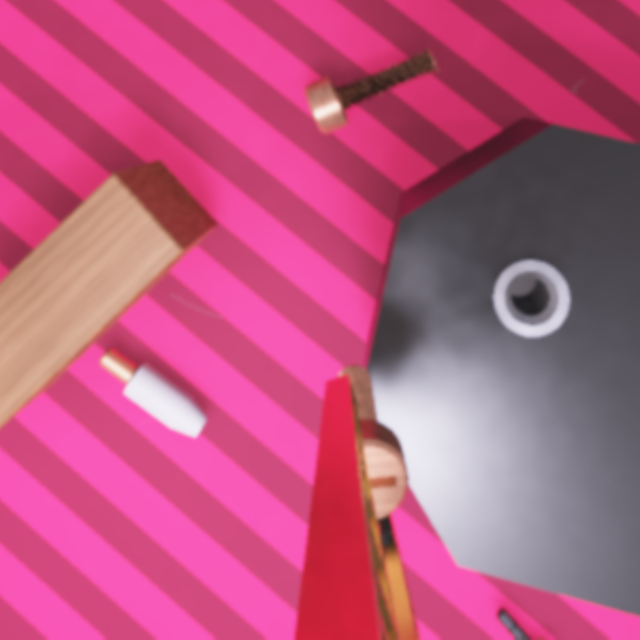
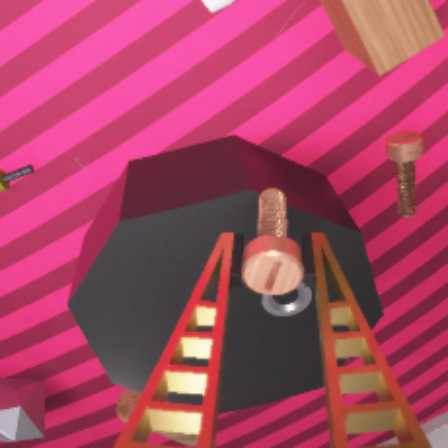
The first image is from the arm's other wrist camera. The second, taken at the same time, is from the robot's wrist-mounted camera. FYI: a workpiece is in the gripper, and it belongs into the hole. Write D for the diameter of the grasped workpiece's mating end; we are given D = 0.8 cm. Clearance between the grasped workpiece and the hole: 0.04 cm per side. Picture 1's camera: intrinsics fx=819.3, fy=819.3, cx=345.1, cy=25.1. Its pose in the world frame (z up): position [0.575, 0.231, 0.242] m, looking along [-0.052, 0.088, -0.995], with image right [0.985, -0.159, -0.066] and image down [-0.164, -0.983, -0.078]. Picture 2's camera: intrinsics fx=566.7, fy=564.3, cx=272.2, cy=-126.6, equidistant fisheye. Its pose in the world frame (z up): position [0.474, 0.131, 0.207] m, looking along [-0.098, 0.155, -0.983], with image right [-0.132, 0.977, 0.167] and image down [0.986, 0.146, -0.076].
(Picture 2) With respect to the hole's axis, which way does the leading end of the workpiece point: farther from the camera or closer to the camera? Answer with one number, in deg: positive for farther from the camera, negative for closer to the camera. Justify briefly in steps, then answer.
Leading end at [272, 198]
30 mm back along its center line: [272, 258]
If it were straight, that would be at [292, 250]
The difference has a component of 2.8 px farther from the camera
At about 3.02 px/mm, that's 2.8 / 3.02 = 0.9 mm
Its tail end leans asin(0.9 / 30) = 2° that way, so its leading end points closer to the camera
Final answer: -2
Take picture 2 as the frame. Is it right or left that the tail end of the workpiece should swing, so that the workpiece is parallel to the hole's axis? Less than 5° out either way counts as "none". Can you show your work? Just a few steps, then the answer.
Leading end at [272, 198]
30 mm back along its center line: [272, 258]
If it were straight, that would be at [292, 250]
The difference has a component of 21.6 px left
At about 3.98 px/mm, that's 21.6 / 3.98 = 5.4 mm
Its tail end leans asin(5.4 / 30) = 10° that way, so its leading end points right
Final answer: right
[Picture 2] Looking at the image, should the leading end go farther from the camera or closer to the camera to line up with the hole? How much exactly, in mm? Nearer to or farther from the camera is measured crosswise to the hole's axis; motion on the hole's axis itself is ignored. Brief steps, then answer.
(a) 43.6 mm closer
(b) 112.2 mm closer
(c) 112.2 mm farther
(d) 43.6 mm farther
Picture 2: leading end at [272, 198], hole at [287, 298]
Picture 1: leading end at [353, 381], hole at [531, 298]
Let g be the gap along the axis, d the offset away from picture 2's camera, and s the offset to the right in picture 2
s ≈ 6.1 mm
In picture 2 it looks -31.1 mm out along the axis: 0.64 g + 0.77 d - 0.02 s = -31.1
In picture 1 it looks -43.6 mm across the axis (right is positive): 1.0 d = -43.6
Solving: g = 4.1 mm, d = -43.6 mm
Final answer: d
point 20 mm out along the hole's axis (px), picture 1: [547, 323]
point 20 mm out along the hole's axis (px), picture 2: [299, 334]
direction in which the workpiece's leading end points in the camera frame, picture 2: [0.00, 0.00, 1.00]
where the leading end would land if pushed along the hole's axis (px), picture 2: [270, 193]
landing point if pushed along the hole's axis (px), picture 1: [354, 375]
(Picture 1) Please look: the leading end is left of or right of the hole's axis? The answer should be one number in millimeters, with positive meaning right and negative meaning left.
-42.7
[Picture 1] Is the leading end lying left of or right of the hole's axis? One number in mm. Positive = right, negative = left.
-42.7
